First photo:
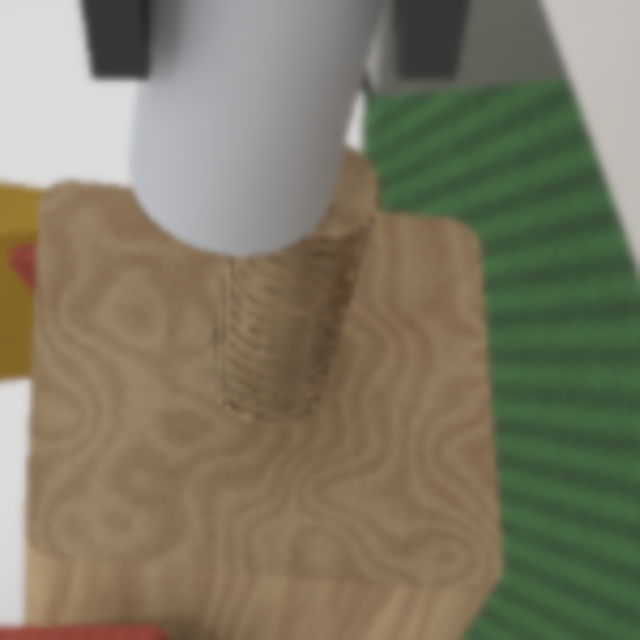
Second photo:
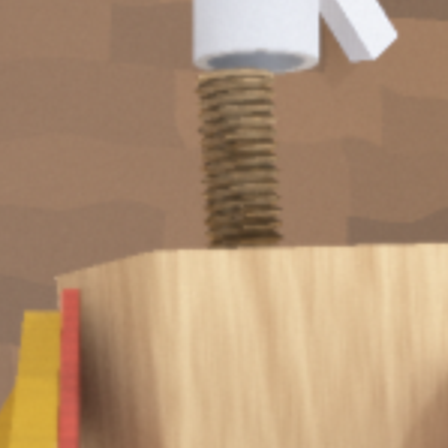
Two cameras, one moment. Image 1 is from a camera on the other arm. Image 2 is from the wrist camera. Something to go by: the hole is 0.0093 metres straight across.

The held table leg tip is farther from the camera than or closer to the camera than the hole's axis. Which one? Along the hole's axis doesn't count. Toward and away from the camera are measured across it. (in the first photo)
Farther
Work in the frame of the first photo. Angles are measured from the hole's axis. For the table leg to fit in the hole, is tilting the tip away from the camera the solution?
No
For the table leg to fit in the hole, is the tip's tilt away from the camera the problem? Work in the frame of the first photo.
Yes
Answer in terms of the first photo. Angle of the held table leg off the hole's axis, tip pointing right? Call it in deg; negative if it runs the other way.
0
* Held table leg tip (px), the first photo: (315, 179)
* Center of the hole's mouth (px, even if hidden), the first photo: (231, 169)
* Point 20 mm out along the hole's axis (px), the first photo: (191, 374)
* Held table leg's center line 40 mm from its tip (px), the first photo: (219, 557)
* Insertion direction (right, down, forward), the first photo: [0.14, -0.38, -0.91]
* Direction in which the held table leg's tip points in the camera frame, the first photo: [0.15, -0.43, -0.89]
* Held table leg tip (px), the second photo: (234, 75)
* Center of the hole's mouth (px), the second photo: (256, 62)
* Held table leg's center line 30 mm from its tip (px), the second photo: (252, 382)
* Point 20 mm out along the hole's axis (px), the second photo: (257, 272)
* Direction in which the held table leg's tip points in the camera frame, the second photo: [-0.05, -1.00, 0.08]
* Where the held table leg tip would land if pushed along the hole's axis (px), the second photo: (234, 72)
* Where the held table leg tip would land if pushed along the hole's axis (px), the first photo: (316, 175)
